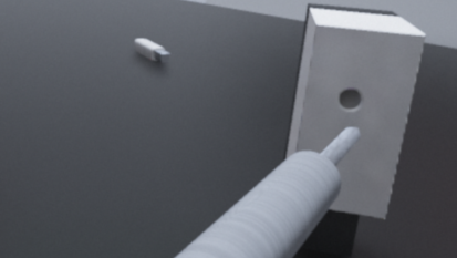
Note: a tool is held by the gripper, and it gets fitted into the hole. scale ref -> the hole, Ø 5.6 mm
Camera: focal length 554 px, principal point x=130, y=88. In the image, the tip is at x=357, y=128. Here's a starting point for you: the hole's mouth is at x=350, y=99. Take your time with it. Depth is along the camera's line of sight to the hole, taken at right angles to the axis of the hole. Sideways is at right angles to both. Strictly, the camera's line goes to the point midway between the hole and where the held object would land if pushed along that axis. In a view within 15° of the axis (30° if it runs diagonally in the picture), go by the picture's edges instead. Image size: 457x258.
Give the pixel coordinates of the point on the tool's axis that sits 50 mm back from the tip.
x=285, y=206
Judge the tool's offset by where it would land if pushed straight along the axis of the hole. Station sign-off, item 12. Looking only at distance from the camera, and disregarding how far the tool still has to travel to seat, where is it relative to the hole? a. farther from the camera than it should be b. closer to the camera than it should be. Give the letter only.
a
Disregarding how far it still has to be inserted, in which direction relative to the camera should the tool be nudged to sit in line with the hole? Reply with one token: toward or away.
toward
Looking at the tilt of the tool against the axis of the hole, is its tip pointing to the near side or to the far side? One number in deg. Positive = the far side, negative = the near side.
10
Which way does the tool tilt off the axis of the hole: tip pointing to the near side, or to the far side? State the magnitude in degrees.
Far side, 10°
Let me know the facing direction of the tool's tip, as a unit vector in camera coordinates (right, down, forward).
[0.56, -0.20, 0.80]
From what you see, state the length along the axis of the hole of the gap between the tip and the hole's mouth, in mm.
17 mm
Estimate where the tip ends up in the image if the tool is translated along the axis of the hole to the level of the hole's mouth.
x=348, y=107
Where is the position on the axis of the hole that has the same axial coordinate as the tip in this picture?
x=359, y=120
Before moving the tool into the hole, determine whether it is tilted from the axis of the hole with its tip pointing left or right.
Right
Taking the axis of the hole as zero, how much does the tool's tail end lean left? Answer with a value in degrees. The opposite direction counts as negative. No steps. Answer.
17
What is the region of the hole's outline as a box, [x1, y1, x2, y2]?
[339, 89, 361, 109]
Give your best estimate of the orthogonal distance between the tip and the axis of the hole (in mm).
2 mm
